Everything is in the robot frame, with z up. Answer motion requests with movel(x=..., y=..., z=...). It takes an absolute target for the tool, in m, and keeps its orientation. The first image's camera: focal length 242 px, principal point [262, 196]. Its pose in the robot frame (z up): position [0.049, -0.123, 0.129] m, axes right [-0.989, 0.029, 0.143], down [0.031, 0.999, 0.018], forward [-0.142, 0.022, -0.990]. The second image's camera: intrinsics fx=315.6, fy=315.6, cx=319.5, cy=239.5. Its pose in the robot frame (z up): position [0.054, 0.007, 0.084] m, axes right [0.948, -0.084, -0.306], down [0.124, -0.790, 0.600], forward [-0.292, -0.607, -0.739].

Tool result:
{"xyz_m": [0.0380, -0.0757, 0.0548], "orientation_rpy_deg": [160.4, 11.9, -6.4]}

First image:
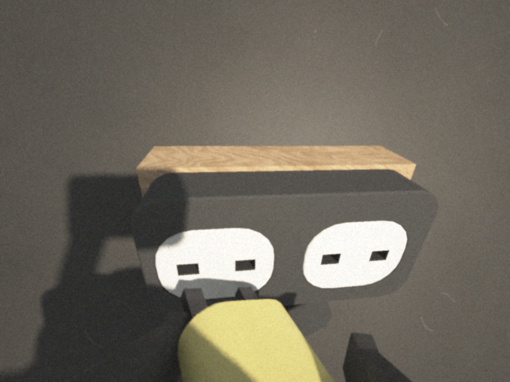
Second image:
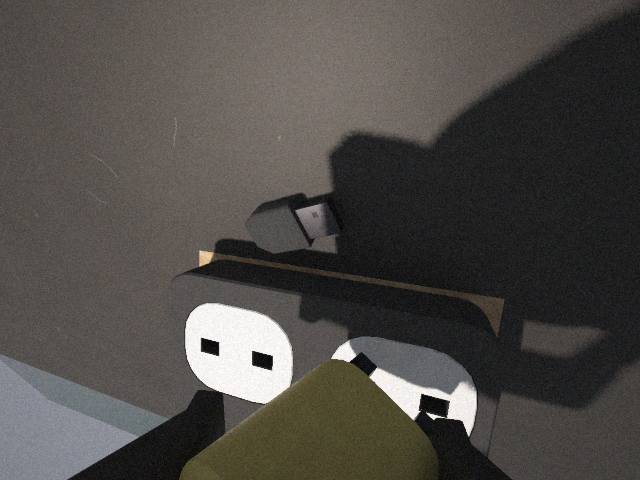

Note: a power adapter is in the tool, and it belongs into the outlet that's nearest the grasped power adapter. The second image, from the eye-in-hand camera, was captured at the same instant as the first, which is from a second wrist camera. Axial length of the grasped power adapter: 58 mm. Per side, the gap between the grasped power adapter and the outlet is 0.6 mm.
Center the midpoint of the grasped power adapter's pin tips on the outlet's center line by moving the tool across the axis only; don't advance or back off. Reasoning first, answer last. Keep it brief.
Now at [0.0380, -0.0757, 0.0548]
Move by [0.0003, -0.0054, 0.0028]
x: 0.0380 + 0.0003 = 0.0383
y: -0.0757 - 0.0054 = -0.0811
z: 0.0548 + 0.0028 = 0.0576
Answer: movel(x=0.0383, y=-0.0811, z=0.0576)
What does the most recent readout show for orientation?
[160.4, 11.9, -6.4]
